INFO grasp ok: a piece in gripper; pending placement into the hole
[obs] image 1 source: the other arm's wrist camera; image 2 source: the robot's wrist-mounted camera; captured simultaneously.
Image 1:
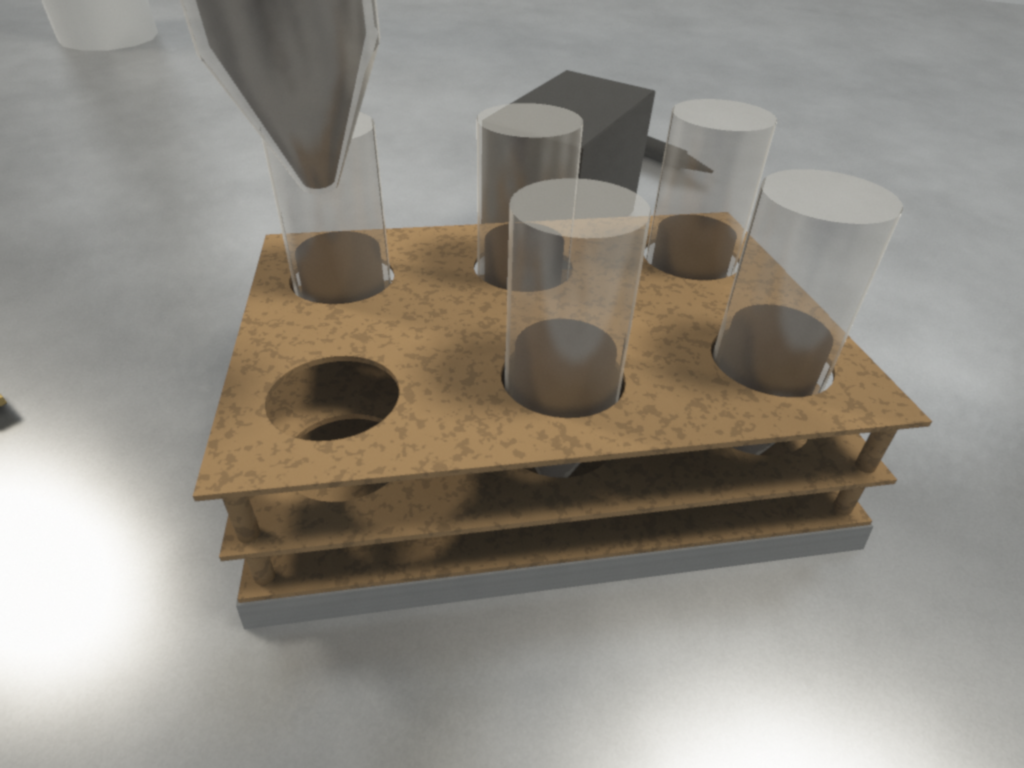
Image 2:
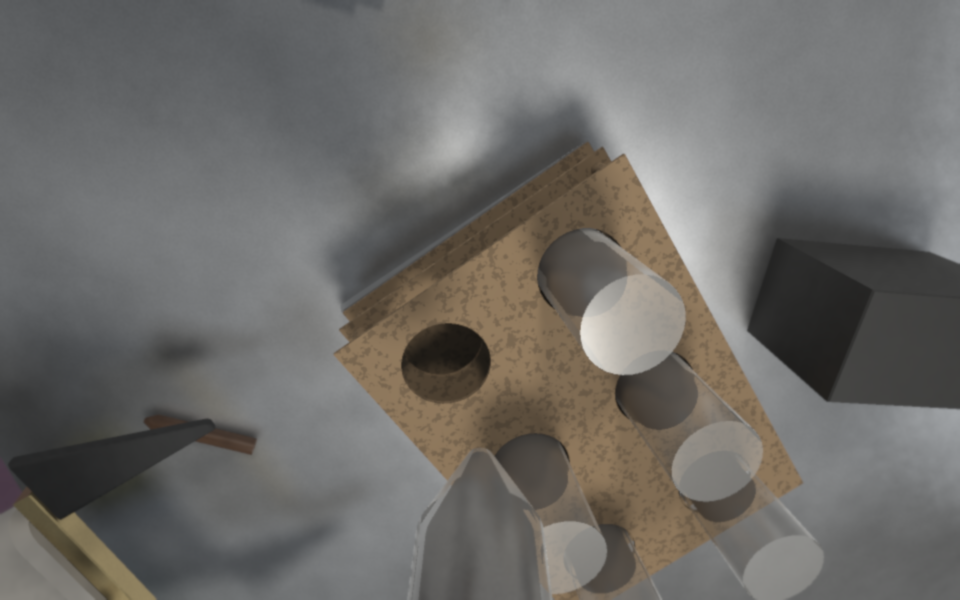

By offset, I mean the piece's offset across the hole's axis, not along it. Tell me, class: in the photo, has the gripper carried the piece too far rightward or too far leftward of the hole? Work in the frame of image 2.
It has carried it too far rightward.
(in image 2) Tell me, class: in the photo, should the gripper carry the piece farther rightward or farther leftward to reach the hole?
It should carry it farther leftward.
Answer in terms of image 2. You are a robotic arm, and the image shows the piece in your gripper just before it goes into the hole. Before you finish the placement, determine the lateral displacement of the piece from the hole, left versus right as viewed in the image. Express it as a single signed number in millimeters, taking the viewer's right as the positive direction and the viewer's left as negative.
+4 mm
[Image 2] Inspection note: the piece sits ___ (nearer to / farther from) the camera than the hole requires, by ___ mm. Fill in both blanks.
Farther from, 3 mm
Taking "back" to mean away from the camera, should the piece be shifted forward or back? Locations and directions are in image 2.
forward
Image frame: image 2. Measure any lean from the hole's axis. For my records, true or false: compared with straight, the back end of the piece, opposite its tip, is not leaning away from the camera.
False
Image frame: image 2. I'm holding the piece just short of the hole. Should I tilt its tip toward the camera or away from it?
Away from the camera.
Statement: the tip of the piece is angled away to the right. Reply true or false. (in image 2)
true
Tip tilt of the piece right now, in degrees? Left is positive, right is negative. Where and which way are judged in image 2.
-8°
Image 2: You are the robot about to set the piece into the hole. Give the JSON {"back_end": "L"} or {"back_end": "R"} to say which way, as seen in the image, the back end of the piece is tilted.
{"back_end": "L"}
